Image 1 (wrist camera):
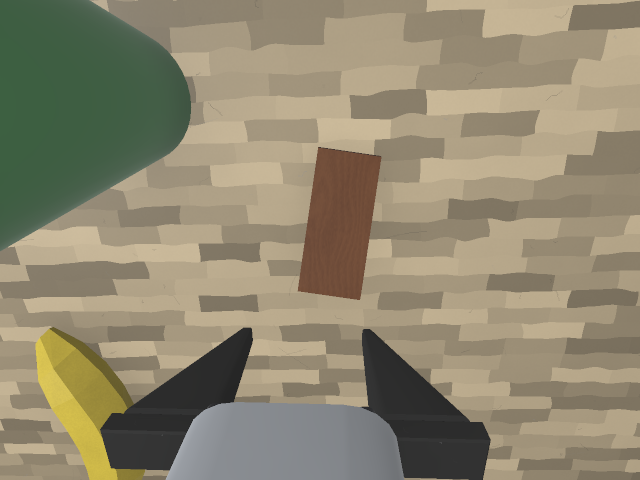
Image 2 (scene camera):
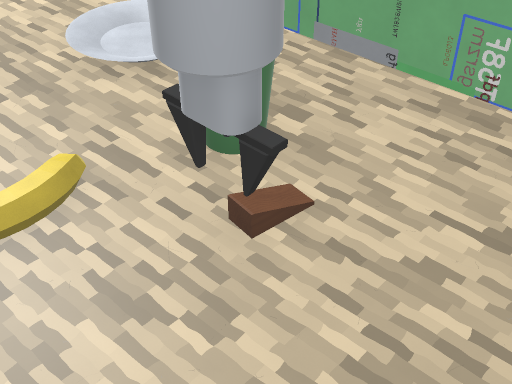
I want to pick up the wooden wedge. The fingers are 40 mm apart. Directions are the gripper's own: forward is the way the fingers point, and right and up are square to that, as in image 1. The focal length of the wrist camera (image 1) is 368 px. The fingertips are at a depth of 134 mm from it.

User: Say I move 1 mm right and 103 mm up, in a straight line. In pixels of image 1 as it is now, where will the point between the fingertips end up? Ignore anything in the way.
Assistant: (302, 9)

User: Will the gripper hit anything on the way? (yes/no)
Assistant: yes

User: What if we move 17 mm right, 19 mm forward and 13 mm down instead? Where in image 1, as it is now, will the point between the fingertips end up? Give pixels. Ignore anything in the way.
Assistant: (351, 336)

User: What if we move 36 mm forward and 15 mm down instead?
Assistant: (313, 318)

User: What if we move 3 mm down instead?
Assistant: (307, 343)

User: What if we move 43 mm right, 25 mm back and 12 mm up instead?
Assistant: (449, 354)

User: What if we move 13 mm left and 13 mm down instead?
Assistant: (274, 365)

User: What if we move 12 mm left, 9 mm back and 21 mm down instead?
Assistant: (274, 398)
